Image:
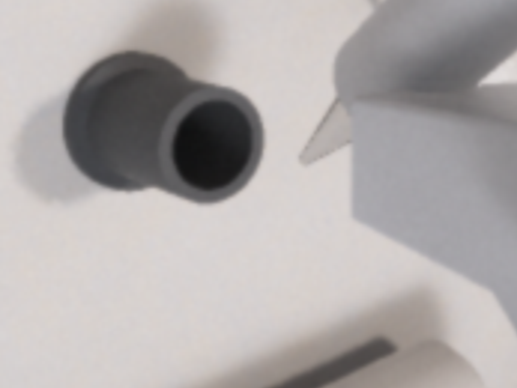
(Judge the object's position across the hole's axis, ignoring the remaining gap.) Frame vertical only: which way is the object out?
Toward the top
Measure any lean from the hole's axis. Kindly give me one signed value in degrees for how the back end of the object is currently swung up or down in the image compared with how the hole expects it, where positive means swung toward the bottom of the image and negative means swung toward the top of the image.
-25°
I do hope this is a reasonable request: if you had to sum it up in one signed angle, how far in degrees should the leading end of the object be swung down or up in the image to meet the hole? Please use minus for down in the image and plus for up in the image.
+25°
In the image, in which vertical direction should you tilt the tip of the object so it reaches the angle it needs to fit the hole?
Up
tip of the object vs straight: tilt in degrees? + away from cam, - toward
+18°
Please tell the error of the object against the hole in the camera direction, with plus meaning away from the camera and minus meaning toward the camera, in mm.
-4 mm
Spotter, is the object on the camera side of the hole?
Yes
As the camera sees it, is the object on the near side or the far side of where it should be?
the near side
